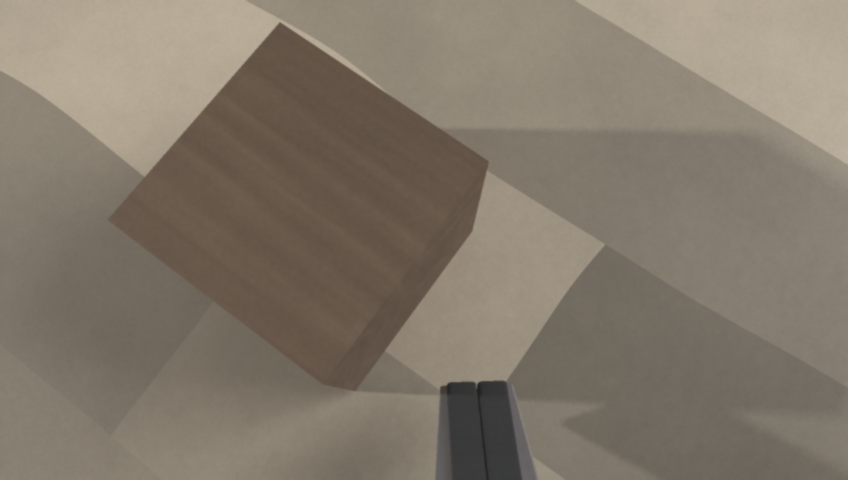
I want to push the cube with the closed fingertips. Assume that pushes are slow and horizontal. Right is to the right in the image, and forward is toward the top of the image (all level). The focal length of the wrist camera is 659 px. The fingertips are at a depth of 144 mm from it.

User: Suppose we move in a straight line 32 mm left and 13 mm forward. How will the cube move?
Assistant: It slides, and turns clockwise by about 20° (seen from above).

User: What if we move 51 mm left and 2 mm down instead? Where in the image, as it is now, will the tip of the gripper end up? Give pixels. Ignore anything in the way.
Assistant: (247, 399)

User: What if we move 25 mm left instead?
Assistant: (361, 399)

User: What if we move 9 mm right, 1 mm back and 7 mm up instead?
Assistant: (519, 405)

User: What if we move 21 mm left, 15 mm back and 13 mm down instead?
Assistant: (384, 464)
